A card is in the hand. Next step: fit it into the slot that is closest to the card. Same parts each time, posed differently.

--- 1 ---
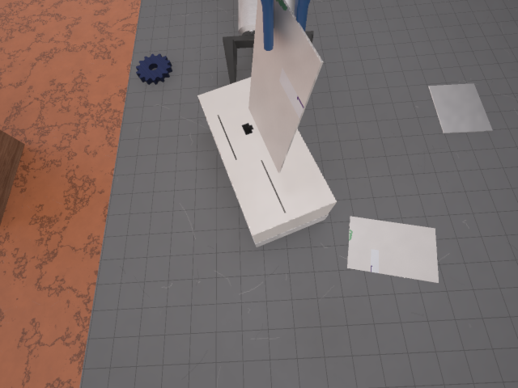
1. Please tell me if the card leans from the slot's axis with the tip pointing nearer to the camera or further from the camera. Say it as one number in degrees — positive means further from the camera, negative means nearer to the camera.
-1

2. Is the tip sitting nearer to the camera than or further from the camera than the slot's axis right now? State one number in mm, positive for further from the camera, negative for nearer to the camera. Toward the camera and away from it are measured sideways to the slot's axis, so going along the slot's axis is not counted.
+9

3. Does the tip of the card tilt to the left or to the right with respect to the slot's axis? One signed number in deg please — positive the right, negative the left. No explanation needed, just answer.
-8

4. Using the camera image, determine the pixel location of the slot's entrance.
(272, 185)

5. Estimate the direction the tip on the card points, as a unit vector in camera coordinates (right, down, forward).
[-0.09, 0.36, 0.93]

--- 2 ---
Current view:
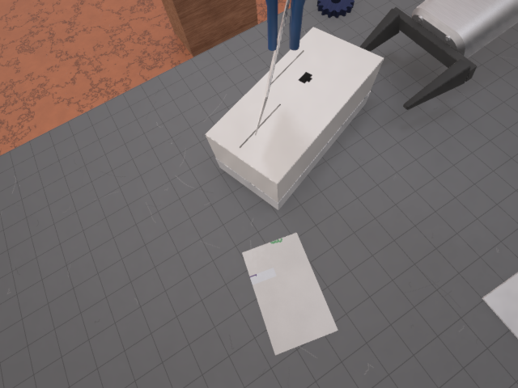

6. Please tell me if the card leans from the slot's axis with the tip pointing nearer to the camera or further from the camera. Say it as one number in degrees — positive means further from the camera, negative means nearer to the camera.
+27

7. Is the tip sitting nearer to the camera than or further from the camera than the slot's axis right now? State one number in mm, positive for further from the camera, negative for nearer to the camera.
-5

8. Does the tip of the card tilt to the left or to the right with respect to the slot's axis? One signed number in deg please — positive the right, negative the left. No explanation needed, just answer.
-6

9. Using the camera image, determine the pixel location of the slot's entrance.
(260, 125)

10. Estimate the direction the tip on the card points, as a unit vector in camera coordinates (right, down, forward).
[-0.06, -0.06, 1.00]
